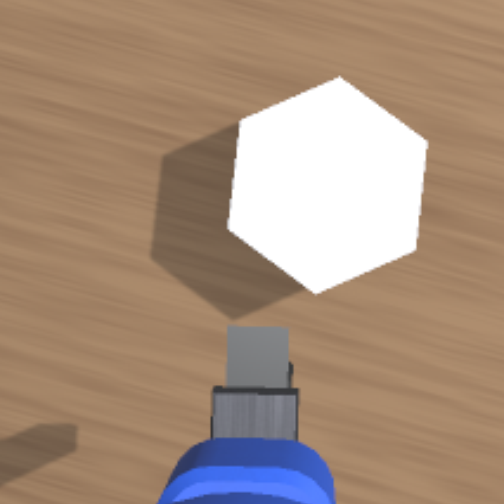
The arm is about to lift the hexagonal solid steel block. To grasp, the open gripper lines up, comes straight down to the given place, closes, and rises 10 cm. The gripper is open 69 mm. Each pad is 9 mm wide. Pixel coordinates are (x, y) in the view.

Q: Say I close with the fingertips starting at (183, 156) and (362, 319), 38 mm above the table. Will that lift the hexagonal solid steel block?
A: No
